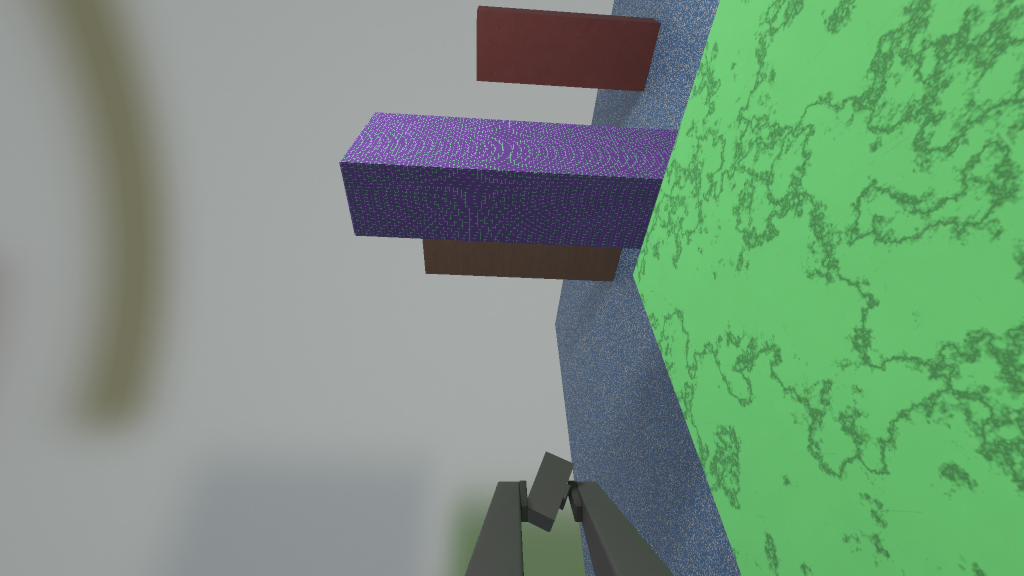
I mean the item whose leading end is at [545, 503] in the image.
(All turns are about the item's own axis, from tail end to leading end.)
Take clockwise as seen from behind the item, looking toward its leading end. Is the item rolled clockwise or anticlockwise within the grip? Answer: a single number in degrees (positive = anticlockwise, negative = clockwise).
-24
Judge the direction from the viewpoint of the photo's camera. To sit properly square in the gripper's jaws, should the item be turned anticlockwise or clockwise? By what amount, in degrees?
24° anticlockwise
